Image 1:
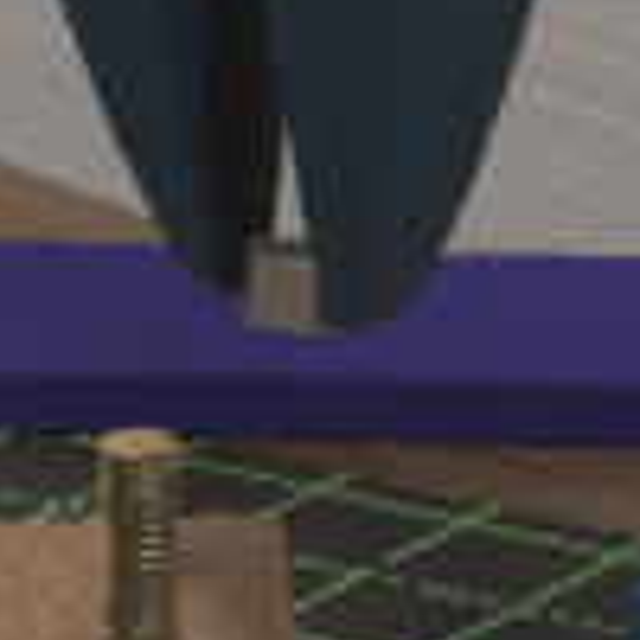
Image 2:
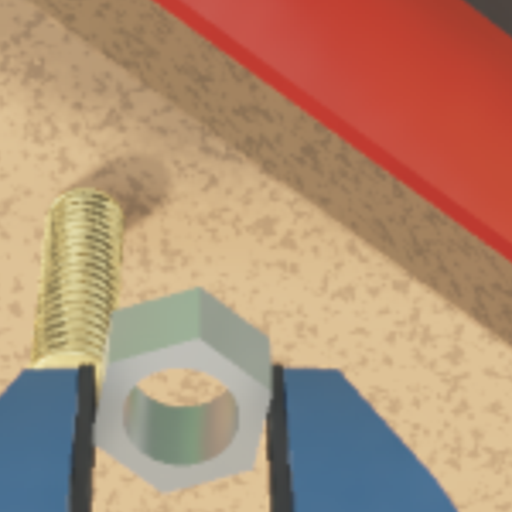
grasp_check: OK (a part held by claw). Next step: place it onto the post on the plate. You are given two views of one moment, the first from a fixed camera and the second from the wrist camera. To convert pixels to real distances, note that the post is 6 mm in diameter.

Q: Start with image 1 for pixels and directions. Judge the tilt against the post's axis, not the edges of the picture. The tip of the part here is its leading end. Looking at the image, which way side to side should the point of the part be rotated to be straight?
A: Right

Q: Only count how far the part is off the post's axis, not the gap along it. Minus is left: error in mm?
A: 12.7 mm

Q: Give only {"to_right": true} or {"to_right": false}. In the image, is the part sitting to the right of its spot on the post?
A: {"to_right": true}

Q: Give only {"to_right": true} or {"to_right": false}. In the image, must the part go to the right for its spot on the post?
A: {"to_right": false}

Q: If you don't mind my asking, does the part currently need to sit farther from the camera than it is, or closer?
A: closer

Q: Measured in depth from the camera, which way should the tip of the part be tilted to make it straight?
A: Away from the camera

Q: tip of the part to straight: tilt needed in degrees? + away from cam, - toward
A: +3°
